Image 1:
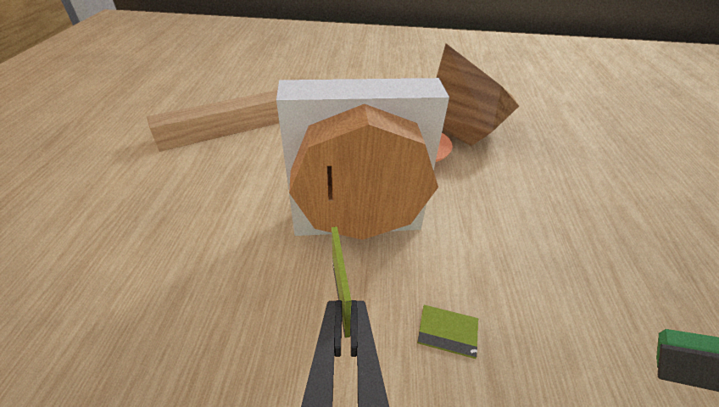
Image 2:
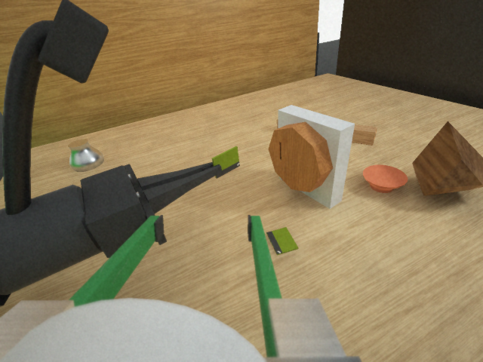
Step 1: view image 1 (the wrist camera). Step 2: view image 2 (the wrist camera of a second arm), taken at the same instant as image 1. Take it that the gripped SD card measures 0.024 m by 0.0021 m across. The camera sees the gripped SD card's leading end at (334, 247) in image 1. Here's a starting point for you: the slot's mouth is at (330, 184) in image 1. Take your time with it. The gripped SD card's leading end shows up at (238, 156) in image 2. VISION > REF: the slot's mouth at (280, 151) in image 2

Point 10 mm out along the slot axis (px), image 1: (330, 196)
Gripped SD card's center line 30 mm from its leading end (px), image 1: (346, 315)
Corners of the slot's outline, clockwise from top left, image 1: (327, 166), (331, 166), (332, 200), (328, 200)
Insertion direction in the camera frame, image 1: [-0.09, -0.69, 0.72]
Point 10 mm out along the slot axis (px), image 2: (274, 154)
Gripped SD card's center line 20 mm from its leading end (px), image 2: (223, 163)
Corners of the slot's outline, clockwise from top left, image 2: (279, 141), (280, 142), (281, 160), (279, 159)
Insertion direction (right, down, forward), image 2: [0.81, -0.41, 0.43]
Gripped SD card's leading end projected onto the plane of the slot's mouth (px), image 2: (280, 137)
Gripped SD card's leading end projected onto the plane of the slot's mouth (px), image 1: (329, 156)

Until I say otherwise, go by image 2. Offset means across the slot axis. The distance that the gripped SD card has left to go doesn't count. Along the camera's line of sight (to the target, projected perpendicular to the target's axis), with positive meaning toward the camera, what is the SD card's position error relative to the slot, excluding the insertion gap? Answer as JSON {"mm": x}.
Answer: {"mm": 11.1}

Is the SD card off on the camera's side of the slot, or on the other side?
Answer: the camera's side

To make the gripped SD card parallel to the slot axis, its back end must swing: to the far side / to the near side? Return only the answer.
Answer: Far side

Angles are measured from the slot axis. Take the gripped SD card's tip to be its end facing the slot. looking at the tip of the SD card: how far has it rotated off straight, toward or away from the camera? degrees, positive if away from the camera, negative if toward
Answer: +4°

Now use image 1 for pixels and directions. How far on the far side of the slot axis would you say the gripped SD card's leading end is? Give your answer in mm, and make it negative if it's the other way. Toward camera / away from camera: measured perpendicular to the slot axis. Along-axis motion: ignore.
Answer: -18.8
